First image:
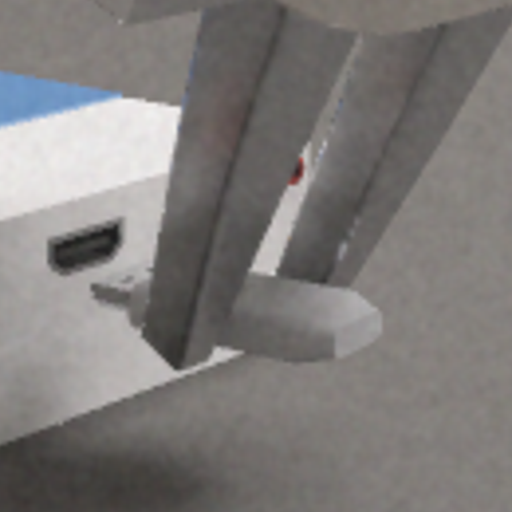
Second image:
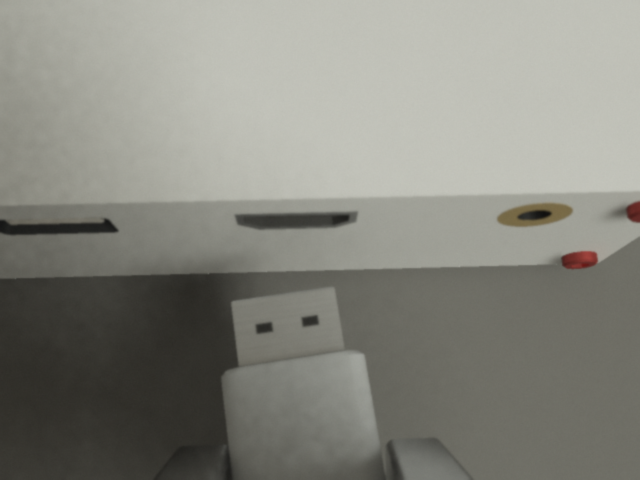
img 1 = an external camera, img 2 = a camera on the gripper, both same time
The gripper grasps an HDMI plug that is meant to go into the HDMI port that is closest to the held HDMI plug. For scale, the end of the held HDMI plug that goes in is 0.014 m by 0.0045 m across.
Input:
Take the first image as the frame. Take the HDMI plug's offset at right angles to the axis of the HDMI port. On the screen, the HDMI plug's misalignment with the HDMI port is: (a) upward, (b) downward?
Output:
(b) downward

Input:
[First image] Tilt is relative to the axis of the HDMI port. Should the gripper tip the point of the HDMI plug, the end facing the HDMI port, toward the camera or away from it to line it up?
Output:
Away from it

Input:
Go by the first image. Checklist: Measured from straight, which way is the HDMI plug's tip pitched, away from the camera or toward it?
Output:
The tip is pitched 6.5° toward the camera.

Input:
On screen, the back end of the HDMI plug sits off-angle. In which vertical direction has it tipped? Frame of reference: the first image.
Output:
Up

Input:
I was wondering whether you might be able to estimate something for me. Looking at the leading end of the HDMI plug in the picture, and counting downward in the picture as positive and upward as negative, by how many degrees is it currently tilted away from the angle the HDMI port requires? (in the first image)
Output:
+2.9°
